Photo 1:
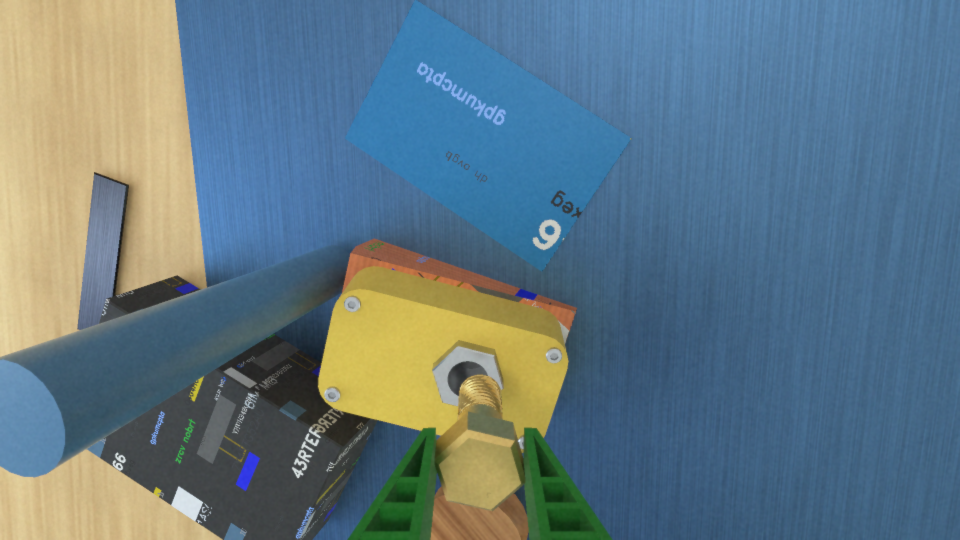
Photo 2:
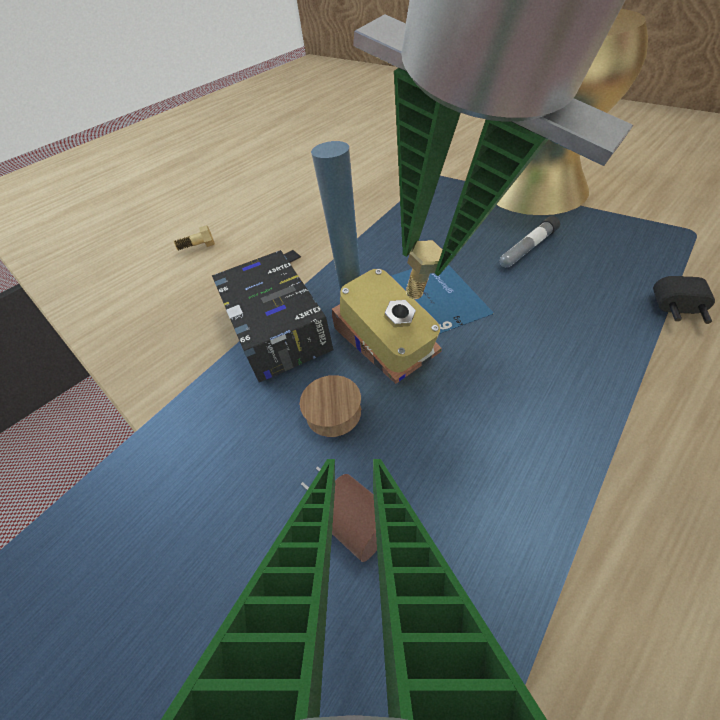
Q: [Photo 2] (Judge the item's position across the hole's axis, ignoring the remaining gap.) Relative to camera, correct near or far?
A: Near
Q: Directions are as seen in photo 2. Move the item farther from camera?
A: No
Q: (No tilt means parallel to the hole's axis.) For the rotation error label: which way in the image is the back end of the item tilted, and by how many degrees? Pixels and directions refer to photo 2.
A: Right, 2°
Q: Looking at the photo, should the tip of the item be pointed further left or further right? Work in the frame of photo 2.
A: It should be pointed further right.
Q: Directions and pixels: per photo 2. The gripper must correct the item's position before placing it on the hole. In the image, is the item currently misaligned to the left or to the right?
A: To the right
